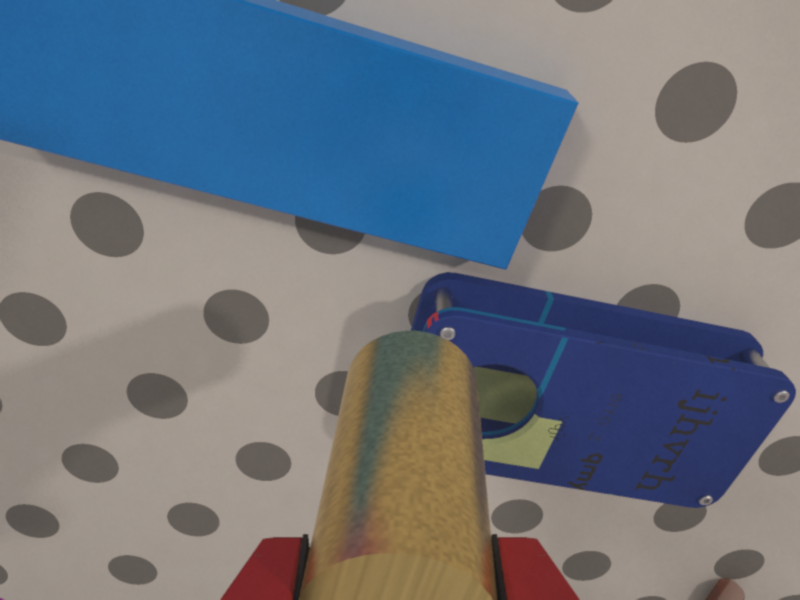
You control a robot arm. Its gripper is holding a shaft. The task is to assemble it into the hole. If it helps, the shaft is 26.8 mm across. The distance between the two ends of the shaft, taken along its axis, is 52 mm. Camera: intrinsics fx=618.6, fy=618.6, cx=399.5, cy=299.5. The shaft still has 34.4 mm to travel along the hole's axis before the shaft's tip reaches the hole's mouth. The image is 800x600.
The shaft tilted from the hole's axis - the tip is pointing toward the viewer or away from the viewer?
away

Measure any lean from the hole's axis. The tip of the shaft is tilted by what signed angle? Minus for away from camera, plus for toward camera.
-4°

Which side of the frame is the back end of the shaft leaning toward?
Left

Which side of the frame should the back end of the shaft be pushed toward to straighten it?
Right

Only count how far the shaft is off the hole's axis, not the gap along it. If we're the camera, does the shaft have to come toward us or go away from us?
away from us

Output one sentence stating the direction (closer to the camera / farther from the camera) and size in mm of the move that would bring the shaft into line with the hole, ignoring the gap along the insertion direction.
Move it 39.3 mm farther from the camera.

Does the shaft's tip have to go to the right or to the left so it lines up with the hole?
right

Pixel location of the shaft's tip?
(411, 385)

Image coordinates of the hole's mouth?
(489, 406)

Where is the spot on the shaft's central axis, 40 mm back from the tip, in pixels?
(401, 547)

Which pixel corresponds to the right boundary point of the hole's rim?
(539, 401)

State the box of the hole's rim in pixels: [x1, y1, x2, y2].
[440, 367, 539, 442]

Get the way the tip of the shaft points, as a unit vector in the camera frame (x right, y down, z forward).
[0.05, -0.48, 0.87]

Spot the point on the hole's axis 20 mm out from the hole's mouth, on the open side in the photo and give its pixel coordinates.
(499, 459)

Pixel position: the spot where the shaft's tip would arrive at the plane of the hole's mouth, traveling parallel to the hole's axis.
(409, 297)
